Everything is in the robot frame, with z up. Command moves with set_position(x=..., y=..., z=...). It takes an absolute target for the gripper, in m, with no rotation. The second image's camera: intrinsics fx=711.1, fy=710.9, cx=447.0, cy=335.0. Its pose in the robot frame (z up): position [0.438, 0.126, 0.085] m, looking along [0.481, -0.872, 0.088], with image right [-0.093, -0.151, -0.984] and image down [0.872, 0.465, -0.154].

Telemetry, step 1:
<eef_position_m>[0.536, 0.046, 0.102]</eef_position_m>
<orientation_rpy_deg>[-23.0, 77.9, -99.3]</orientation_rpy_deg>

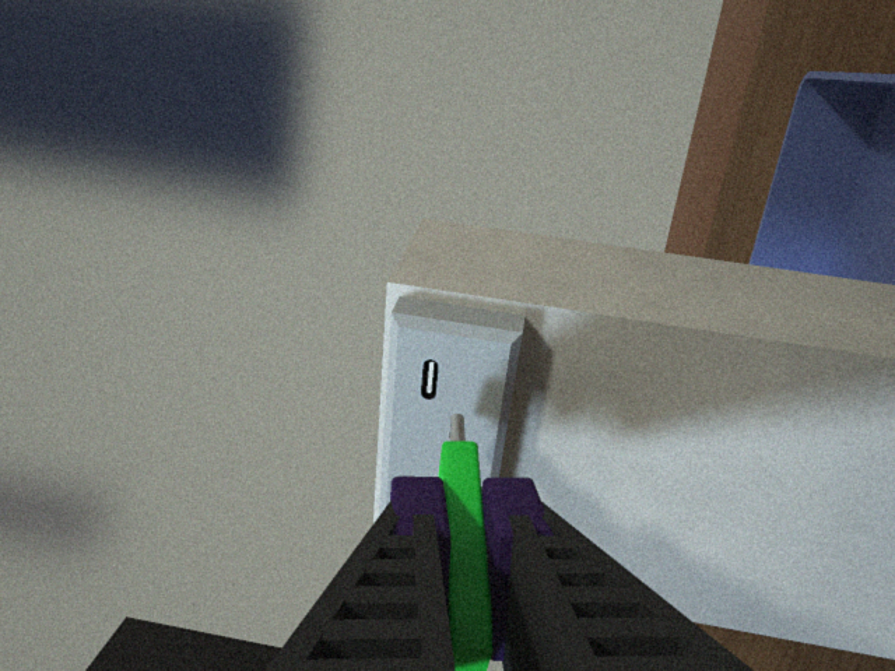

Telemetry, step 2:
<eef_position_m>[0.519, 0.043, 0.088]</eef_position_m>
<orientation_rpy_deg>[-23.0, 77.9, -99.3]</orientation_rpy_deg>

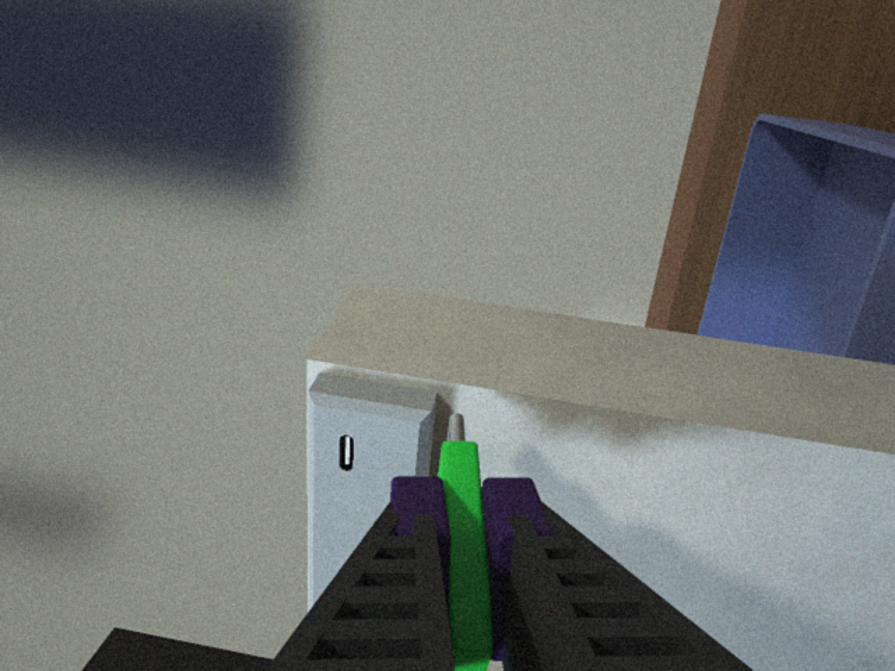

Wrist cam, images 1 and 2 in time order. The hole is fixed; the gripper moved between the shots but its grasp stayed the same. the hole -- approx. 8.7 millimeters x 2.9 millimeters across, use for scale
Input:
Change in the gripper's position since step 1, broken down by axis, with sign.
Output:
[-0.017, -0.003, -0.014]
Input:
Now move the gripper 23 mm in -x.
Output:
set_position(x=0.496, y=0.043, z=0.088)
